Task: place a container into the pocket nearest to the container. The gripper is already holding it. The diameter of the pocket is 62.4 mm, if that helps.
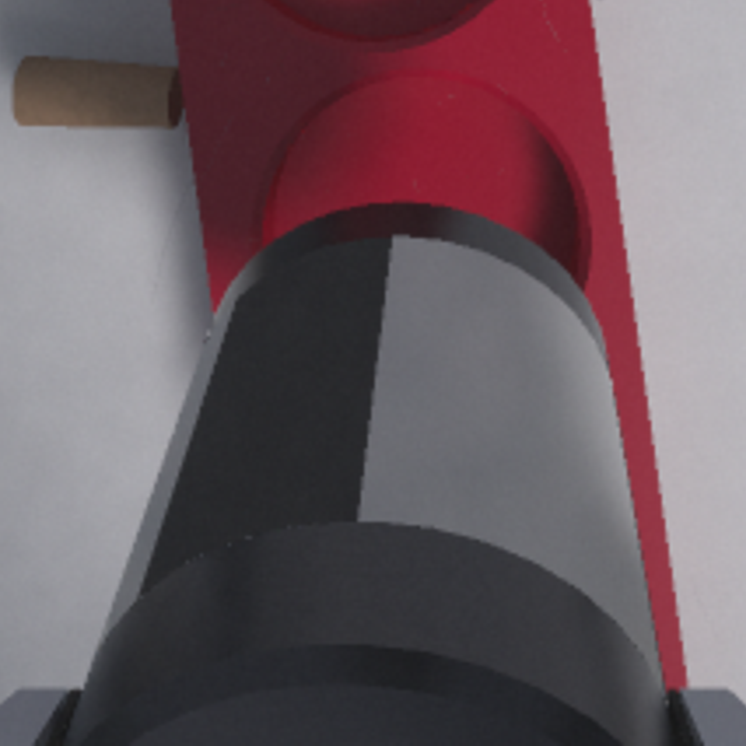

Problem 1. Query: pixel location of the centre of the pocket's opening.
(420, 239)
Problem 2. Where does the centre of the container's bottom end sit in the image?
(407, 370)
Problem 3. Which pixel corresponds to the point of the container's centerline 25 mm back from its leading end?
(396, 498)
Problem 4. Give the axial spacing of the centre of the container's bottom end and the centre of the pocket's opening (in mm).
45.1
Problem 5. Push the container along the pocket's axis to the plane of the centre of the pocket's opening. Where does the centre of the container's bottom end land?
(423, 279)
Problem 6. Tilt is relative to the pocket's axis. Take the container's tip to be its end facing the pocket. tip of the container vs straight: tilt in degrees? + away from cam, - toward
-17°
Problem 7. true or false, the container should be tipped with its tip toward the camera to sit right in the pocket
false
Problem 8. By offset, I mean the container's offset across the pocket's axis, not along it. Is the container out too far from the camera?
Yes
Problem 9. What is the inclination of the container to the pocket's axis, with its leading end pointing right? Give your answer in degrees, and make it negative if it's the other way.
-4
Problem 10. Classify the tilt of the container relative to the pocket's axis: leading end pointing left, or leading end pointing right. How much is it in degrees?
4° left
